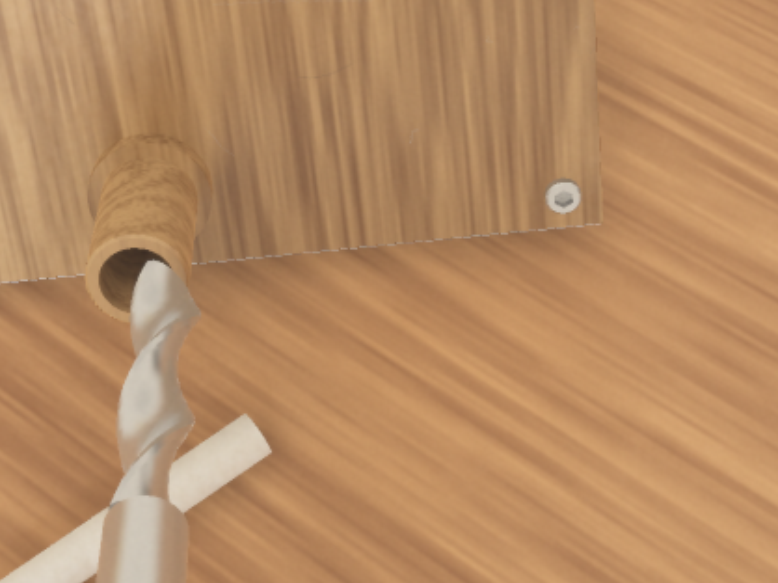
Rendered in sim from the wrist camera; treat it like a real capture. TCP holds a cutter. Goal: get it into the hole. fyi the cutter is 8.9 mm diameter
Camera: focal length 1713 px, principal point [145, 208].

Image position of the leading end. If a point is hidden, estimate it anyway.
[168, 286]

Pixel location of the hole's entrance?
[136, 281]

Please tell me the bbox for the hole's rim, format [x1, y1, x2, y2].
[98, 248, 175, 314]

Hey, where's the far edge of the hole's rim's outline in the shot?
[132, 313]

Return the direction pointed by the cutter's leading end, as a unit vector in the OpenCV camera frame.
[0.06, -0.48, 0.87]

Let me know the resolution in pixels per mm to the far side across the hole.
6.4

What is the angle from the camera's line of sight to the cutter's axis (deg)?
31

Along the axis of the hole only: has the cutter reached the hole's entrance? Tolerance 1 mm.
no

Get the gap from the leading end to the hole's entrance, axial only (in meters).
0.006

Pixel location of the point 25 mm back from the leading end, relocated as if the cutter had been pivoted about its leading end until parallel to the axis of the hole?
[154, 400]

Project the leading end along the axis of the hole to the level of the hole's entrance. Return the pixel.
[171, 260]

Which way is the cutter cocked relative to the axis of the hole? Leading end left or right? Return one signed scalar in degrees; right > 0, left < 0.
-1

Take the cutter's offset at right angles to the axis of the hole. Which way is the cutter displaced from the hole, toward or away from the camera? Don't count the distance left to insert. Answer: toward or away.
toward

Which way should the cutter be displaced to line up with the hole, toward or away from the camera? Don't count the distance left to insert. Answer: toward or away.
away
